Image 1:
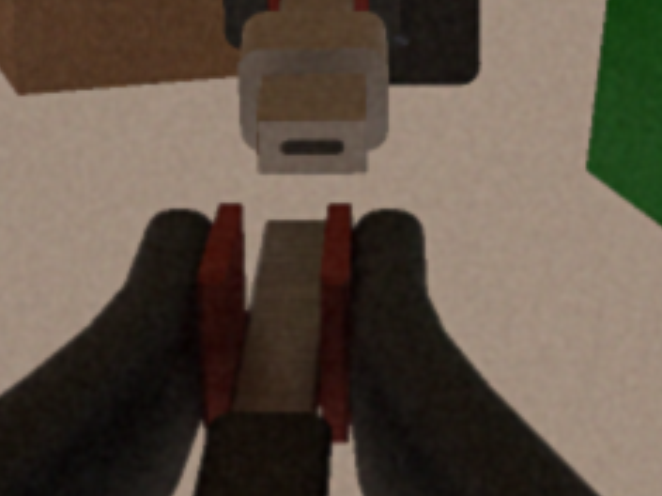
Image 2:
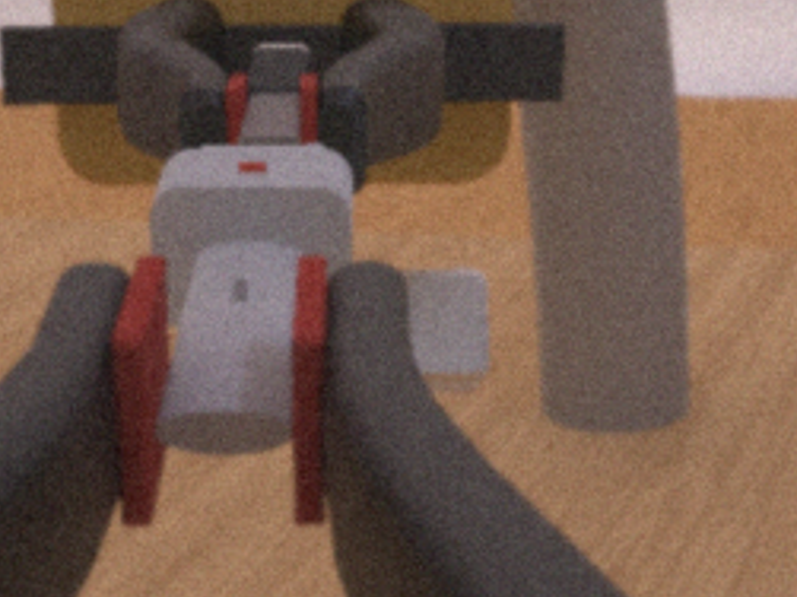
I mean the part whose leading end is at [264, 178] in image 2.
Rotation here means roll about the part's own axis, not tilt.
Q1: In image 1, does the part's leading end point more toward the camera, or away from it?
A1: Toward
